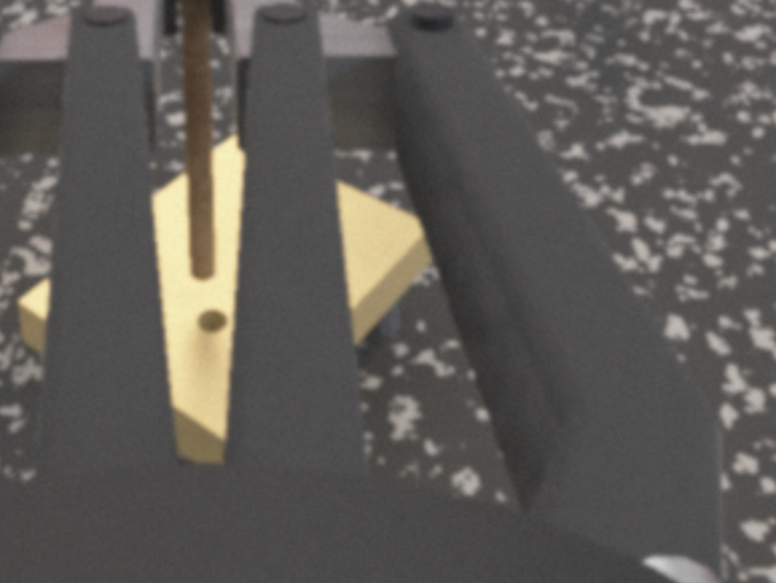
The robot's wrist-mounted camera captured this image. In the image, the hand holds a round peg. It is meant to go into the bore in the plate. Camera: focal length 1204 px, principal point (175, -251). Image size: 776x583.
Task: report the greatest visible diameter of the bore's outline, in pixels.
32
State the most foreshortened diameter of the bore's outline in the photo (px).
24
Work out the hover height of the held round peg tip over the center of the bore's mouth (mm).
4.8
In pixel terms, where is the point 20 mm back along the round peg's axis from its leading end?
(199, 160)
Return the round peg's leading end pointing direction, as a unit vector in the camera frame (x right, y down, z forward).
[0.03, 0.96, 0.29]
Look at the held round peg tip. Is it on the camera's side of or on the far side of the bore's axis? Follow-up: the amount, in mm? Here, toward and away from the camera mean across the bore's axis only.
4.2 mm to the far side
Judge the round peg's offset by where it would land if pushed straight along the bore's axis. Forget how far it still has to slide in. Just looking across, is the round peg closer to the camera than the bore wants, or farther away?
farther away
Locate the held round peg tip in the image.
(202, 274)
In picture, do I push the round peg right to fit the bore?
Yes
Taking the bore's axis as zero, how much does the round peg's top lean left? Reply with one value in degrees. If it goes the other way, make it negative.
0
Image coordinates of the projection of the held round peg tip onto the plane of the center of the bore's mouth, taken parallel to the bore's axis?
(203, 300)
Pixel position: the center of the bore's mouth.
(212, 320)
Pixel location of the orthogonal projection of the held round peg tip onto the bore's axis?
(211, 294)
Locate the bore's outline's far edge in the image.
(211, 309)
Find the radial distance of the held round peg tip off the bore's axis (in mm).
4.3
